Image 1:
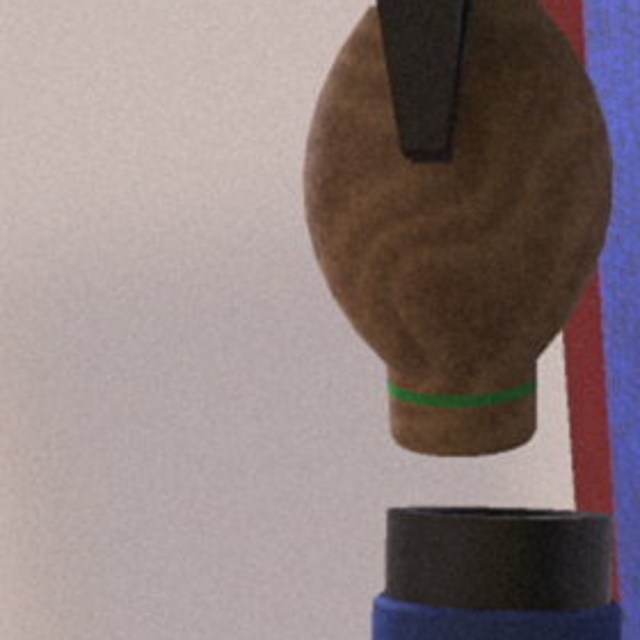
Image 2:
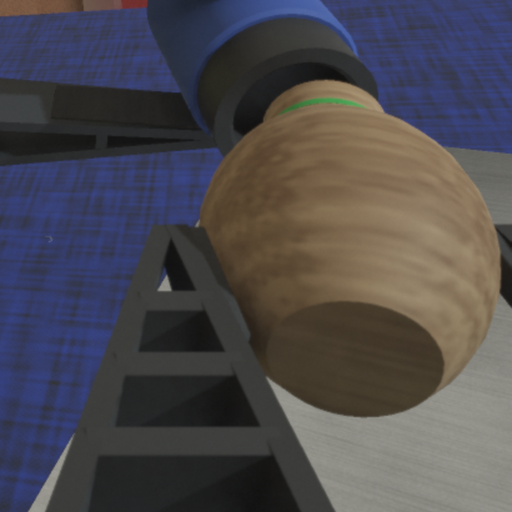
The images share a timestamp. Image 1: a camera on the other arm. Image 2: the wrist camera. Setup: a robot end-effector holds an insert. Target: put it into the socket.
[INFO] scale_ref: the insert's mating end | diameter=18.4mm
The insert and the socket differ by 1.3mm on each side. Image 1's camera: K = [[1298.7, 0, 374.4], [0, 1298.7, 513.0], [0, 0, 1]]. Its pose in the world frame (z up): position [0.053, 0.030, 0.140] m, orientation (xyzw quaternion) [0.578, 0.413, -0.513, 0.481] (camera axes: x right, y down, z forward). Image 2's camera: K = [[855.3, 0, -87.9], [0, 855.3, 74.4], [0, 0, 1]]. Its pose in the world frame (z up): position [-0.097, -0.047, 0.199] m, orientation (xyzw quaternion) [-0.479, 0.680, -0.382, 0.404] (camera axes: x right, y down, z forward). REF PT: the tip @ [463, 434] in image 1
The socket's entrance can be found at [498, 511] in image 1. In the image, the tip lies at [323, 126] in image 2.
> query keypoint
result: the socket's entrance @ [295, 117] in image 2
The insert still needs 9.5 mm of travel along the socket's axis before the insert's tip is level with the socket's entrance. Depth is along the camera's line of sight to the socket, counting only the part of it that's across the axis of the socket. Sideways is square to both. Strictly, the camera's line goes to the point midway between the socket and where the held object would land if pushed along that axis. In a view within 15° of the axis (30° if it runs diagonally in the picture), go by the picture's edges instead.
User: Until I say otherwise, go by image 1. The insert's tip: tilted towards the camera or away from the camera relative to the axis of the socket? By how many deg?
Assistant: away, 19°
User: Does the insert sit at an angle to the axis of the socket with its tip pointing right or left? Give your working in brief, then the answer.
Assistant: Tip at [463, 434]
30 mm back along its center line: [456, 189]
If it were straight, that would be at [469, 192]
The difference has a component of 11.3 px left
At about 8.34 px/mm, that's 11.3 / 8.34 = 1.4 mm
Its back end leans asin(1.4 / 30) = 3° that way, so its tip points right
Final answer: right
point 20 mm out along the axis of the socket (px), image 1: [503, 350]
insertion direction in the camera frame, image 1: [-0.02, 1.00, 0.05]
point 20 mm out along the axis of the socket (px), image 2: [344, 190]
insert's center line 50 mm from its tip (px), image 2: [351, 358]
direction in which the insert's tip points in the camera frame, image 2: [0.32, -0.49, 0.81]
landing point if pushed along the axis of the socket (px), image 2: [300, 94]
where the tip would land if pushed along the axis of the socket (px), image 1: [461, 510]
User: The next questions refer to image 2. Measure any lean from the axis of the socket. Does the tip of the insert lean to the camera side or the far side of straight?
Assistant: It leans to the far side, by 13°.
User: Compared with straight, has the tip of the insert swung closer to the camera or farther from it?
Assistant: farther
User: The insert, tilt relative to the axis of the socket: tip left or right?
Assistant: right
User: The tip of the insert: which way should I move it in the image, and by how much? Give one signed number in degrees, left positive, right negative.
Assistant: 14°
